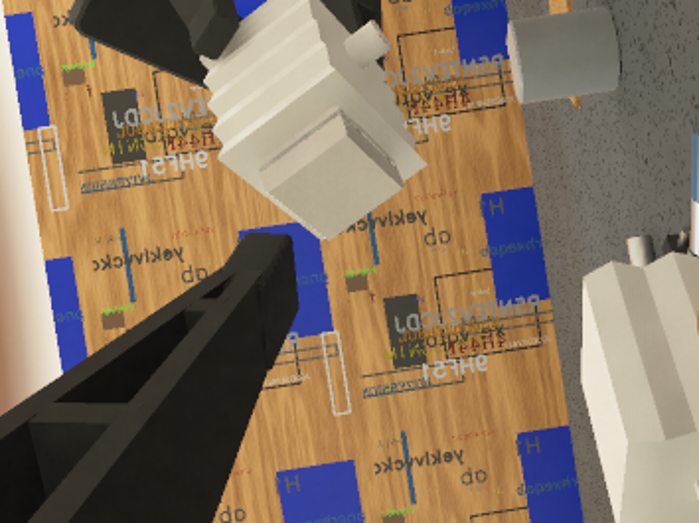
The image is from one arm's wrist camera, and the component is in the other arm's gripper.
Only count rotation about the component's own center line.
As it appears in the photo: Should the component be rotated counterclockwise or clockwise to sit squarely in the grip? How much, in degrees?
18.6° counterclockwise
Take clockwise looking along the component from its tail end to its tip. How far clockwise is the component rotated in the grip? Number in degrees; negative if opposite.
-18.6
